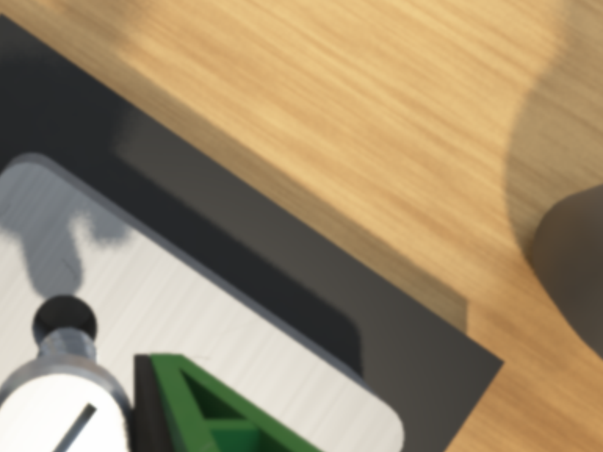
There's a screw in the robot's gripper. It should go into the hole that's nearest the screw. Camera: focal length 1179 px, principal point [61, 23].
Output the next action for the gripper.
It's lined up and straight, so guide it straight in.
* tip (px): [67, 357]
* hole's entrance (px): [64, 327]
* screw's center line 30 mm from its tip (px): [61, 427]
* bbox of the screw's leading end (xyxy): [37, 327, 97, 388]
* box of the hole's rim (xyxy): [31, 294, 97, 361]
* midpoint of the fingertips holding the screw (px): [61, 422]
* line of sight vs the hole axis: 12 deg
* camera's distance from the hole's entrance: 17.5 cm
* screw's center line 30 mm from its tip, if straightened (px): [69, 427]
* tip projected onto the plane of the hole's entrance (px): [67, 327]
